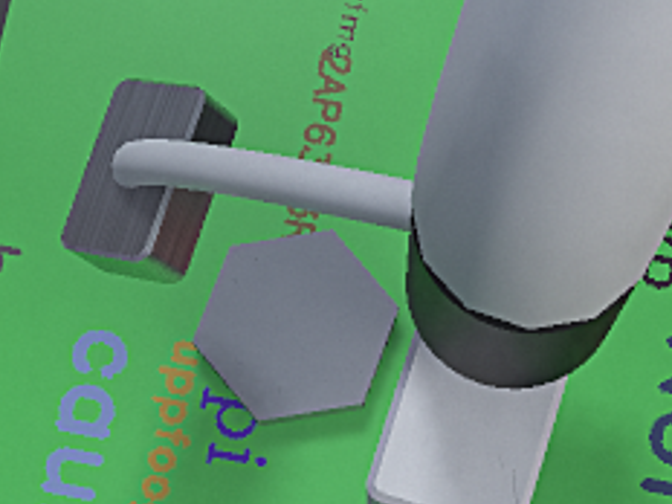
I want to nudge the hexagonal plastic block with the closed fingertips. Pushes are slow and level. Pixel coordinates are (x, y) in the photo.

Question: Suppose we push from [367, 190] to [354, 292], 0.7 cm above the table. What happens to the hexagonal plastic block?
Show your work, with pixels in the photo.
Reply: In the photo, it goes mostly down.
The center of mass is at [296, 327].
The push's line passes right of the center of mass.
Pushing down, right of the center of mass, turns it clockwise.
Answer: It slides, and turns clockwise by about 15° (seen from above).
